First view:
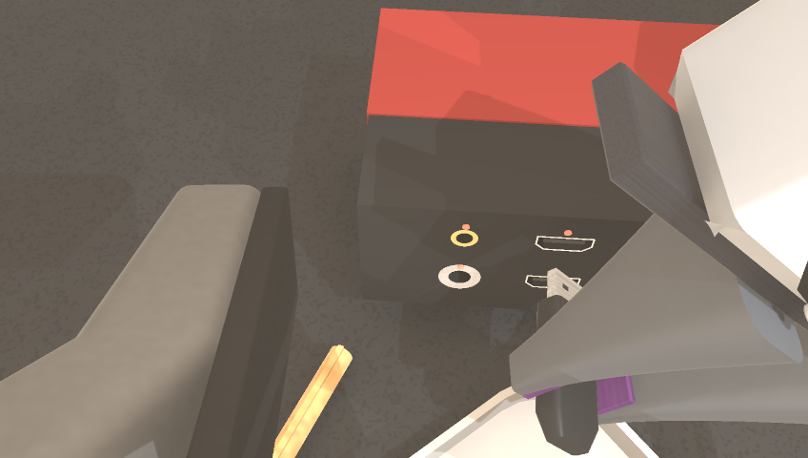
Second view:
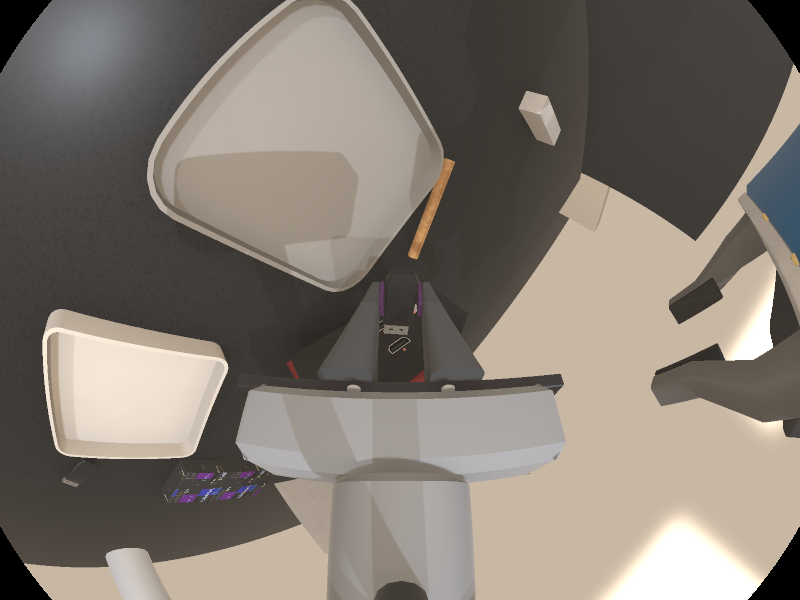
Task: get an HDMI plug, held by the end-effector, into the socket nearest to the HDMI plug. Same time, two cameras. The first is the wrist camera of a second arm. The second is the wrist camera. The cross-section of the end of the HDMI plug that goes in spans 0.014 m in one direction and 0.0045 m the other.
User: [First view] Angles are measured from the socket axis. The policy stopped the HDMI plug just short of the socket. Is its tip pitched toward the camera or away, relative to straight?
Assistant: Its tip is pitched away from the camera.

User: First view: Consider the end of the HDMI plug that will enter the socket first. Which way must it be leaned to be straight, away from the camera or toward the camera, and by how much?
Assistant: Toward the camera, 2°

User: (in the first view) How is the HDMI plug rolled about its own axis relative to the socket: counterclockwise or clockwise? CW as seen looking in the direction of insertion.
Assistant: clockwise

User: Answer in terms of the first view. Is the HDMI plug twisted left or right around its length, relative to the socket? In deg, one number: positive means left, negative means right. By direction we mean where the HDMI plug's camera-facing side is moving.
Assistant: -42

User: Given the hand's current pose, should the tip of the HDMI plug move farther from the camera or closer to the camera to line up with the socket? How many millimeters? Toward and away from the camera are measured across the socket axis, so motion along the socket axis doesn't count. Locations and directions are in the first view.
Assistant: closer, 3.1 mm

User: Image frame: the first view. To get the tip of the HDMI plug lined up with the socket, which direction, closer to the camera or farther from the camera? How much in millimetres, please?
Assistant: closer, 3.1 mm

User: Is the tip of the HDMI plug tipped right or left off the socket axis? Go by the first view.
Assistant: right

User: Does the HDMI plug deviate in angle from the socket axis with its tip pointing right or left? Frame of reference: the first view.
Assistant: right
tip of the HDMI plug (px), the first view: (565, 282)
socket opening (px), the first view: (564, 244)
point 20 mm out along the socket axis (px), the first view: (569, 307)
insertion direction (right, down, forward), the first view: [0.07, -0.80, 0.60]
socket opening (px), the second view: (398, 344)
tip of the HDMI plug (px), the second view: (395, 331)
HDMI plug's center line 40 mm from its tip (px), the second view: (402, 279)
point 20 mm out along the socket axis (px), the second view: (400, 323)
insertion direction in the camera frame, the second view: [-0.05, 0.71, 0.70]
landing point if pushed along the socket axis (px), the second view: (394, 341)
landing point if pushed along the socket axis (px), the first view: (563, 250)
